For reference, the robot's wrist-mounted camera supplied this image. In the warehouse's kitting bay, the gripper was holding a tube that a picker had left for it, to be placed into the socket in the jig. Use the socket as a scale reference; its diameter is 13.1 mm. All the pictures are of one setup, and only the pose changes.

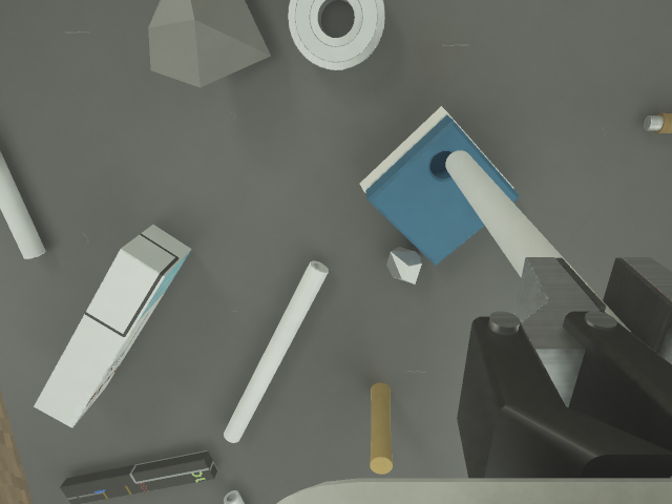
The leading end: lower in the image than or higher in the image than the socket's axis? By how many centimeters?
Higher, 0.45 cm
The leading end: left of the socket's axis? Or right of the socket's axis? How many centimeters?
Right, 0.32 cm
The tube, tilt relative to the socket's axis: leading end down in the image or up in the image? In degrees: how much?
0°
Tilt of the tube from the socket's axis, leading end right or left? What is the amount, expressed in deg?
0°
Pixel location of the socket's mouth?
[444, 165]
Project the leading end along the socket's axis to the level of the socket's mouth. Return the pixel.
[452, 156]
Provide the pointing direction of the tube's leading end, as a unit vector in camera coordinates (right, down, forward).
[0.00, -0.46, 0.89]
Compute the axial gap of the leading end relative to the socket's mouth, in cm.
1.13 cm

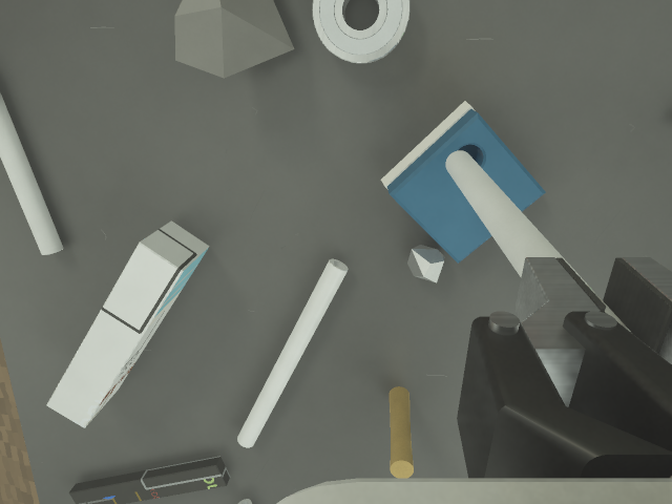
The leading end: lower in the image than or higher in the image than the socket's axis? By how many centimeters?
Higher, 0.07 cm
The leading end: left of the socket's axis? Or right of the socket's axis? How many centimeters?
Left, 0.67 cm
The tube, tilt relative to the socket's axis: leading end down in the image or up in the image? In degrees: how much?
Up, 2°
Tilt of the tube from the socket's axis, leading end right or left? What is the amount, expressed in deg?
Left, 1°
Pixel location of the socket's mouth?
[469, 159]
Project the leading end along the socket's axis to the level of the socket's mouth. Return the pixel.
[454, 158]
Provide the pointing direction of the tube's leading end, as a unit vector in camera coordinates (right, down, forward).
[0.00, -0.46, 0.89]
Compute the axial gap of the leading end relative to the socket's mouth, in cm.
0.93 cm

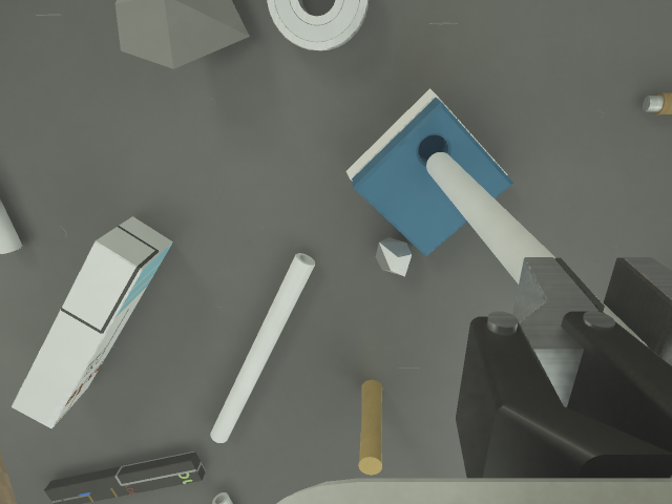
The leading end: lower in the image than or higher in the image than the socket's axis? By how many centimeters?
Lower, 0.50 cm
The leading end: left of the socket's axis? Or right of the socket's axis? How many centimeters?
Right, 0.21 cm
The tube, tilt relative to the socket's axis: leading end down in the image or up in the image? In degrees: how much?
0°
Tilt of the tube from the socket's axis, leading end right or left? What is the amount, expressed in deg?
Left, 4°
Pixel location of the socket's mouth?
[433, 150]
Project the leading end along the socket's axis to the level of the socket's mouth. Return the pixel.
[437, 162]
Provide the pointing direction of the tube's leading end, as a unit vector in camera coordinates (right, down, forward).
[-0.07, -0.46, 0.89]
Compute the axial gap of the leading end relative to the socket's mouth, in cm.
0.41 cm

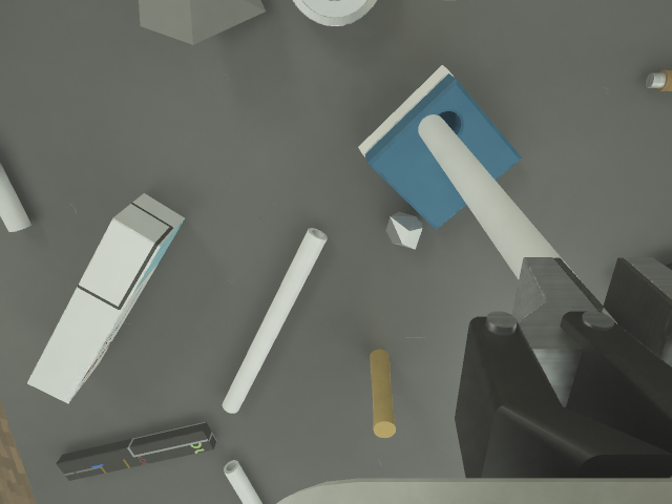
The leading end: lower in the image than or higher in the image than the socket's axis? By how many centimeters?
Higher, 0.37 cm
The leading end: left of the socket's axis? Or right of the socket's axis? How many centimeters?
Left, 1.06 cm
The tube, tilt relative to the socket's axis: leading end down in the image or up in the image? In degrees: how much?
Up, 5°
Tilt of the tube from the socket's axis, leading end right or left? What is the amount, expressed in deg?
Left, 4°
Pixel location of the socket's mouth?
[447, 126]
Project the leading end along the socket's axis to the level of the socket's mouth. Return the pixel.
[424, 118]
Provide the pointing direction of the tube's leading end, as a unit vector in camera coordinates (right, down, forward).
[-0.11, -0.57, 0.81]
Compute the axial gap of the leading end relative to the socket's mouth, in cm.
1.51 cm

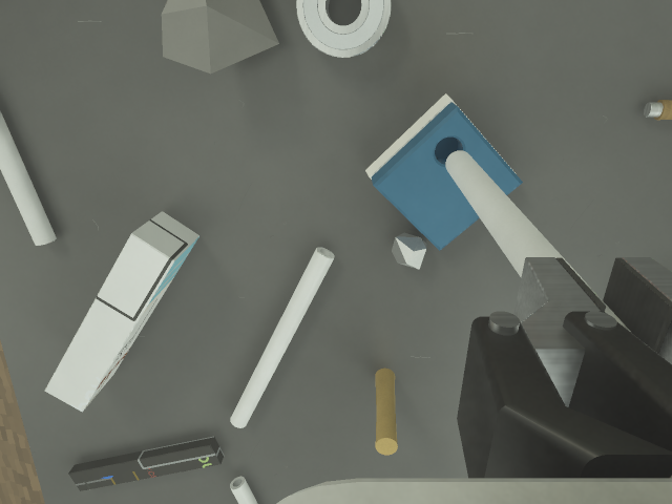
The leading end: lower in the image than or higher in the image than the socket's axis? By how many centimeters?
0.00 cm
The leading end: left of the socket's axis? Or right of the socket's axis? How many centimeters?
0.00 cm
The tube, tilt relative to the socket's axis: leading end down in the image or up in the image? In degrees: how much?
0°
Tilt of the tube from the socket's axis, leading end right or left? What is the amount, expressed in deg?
0°
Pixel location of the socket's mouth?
[449, 151]
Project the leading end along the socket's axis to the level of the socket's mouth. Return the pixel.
[449, 151]
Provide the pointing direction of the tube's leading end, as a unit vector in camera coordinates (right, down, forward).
[0.00, -0.46, 0.89]
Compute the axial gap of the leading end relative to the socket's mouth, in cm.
1.91 cm
